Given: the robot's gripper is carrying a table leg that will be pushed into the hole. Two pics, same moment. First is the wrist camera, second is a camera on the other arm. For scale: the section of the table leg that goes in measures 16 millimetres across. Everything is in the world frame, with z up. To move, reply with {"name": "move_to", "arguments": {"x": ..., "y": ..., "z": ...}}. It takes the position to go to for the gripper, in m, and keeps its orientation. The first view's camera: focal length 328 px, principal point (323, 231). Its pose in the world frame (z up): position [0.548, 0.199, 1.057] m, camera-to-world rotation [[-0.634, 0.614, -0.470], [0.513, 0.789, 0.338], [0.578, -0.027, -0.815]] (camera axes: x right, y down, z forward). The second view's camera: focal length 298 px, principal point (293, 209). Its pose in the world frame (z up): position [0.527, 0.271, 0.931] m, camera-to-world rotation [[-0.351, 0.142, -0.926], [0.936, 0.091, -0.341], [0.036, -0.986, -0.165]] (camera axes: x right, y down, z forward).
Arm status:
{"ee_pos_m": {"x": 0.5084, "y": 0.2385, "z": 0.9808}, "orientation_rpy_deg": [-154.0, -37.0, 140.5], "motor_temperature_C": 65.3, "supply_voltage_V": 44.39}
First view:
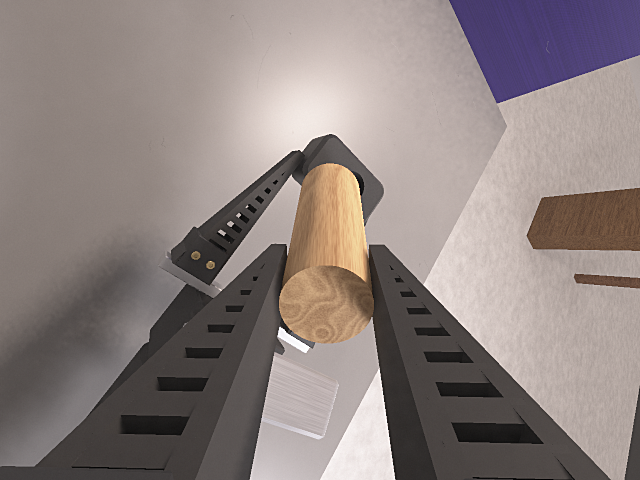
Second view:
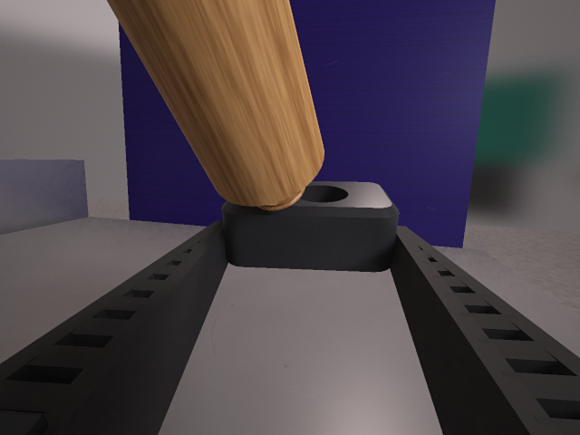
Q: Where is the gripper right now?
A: {"x": 0.5084, "y": 0.2385, "z": 0.9808}
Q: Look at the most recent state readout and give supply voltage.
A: 44.39 V
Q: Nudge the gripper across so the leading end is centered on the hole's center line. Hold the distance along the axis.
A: {"name": "move_to", "arguments": {"x": 0.4961, "y": 0.2470, "z": 0.9831}}
